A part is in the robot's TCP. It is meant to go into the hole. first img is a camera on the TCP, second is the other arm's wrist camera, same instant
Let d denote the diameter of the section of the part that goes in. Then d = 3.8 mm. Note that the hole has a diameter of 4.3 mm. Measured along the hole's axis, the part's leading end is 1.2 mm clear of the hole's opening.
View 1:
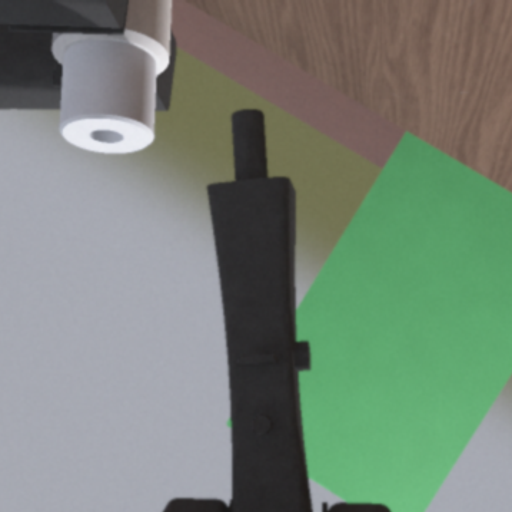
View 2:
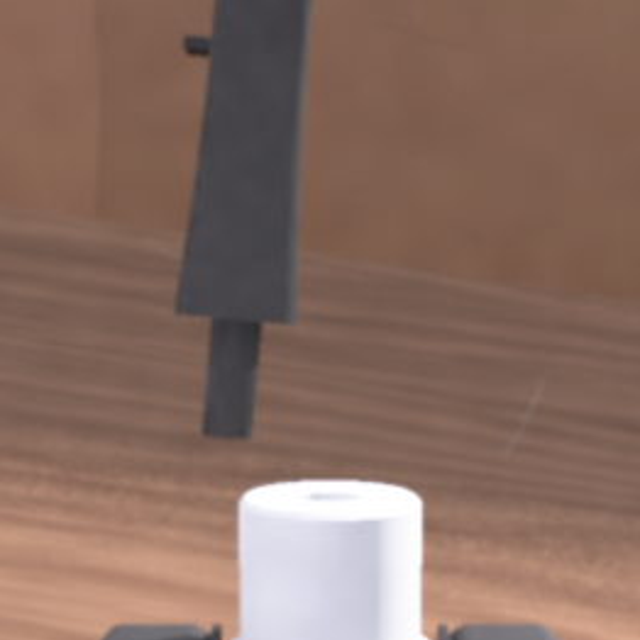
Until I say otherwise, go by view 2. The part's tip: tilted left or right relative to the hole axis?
Left
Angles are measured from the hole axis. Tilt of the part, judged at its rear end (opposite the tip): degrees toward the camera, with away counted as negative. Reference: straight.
-4°
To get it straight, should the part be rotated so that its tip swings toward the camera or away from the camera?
Away from the camera
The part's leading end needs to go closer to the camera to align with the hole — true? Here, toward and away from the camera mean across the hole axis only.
Yes
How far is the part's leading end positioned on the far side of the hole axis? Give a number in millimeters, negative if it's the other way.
19.3
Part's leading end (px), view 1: [247, 114]
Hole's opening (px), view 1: [106, 136]
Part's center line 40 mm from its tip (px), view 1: [269, 465]
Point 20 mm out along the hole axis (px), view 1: [98, 293]
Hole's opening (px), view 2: [329, 496]
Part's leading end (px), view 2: [226, 436]
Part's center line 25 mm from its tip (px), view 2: [256, 102]
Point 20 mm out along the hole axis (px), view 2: [329, 184]
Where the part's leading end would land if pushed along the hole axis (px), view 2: [227, 452]
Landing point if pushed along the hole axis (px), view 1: [247, 104]
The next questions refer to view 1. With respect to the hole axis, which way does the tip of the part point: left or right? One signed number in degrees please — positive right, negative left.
-6
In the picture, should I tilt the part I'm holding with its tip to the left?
No
